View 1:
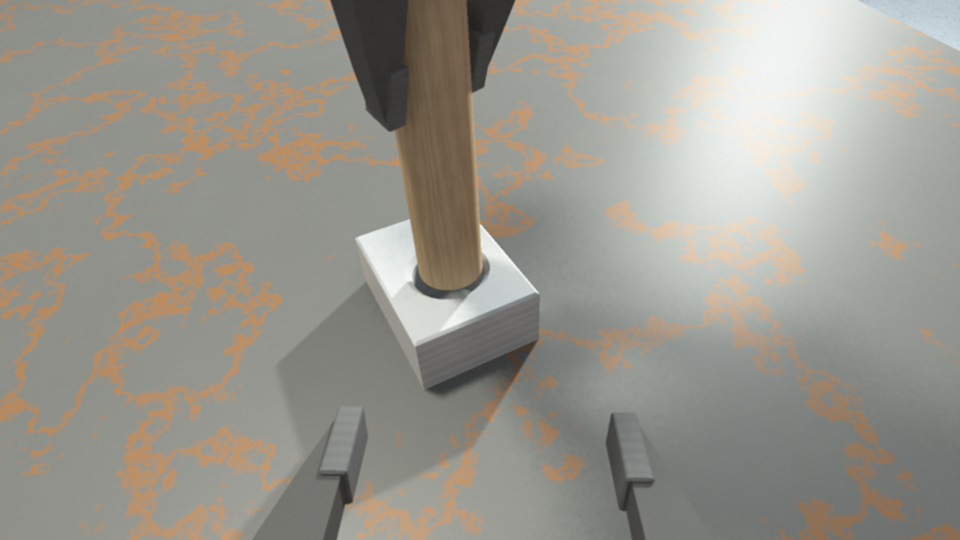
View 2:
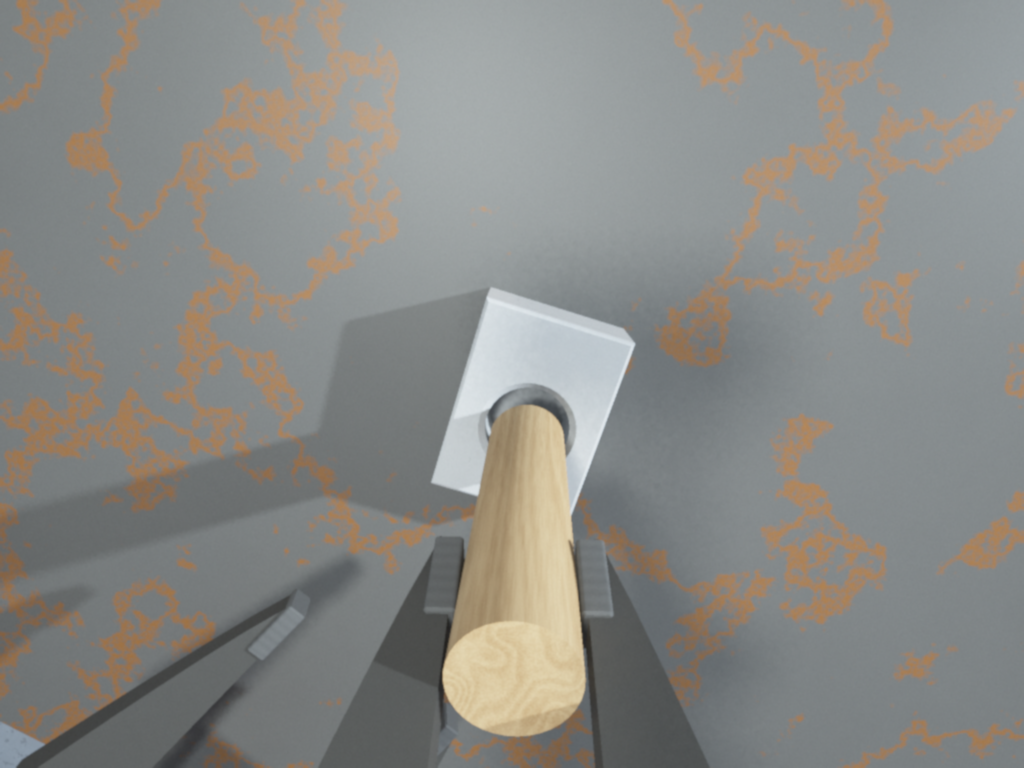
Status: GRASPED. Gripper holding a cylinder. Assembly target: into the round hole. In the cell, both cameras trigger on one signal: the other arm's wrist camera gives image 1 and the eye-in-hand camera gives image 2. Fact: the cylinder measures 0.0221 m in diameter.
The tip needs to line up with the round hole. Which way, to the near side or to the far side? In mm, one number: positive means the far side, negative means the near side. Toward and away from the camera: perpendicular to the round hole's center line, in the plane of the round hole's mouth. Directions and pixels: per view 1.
1.7
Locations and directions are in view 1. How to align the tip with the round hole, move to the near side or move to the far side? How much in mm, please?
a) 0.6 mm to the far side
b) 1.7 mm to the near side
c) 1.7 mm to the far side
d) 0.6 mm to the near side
c
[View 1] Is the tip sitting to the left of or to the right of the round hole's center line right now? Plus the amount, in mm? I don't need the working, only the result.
Right, 1.1 mm
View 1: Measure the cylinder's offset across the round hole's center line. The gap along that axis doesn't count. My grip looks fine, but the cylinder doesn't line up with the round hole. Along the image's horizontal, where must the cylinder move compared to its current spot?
To the left of it.
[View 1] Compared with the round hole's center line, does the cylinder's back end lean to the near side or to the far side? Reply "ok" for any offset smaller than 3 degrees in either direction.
ok
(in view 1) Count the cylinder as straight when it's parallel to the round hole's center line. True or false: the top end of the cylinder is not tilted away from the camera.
True
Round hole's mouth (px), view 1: (447, 269)
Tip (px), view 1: (450, 266)
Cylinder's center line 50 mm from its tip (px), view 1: (436, 142)
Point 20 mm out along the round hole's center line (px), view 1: (442, 224)
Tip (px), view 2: (526, 439)
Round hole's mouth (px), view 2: (527, 430)
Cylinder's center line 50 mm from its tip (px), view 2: (521, 527)
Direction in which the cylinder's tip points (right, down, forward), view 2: [0.04, -0.31, 0.95]
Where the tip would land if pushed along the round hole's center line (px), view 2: (526, 436)
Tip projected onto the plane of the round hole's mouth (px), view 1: (451, 272)
